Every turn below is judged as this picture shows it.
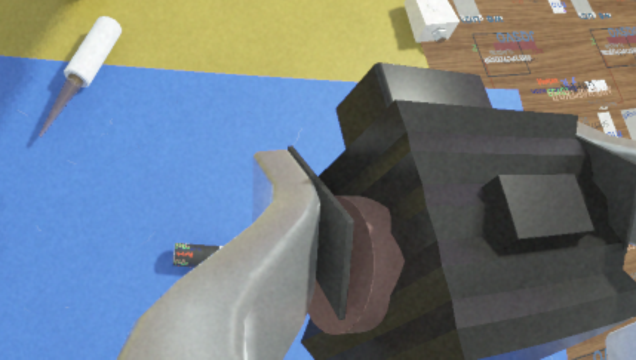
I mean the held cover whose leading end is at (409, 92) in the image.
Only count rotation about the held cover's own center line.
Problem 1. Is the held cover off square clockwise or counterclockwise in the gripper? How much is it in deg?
17° clockwise
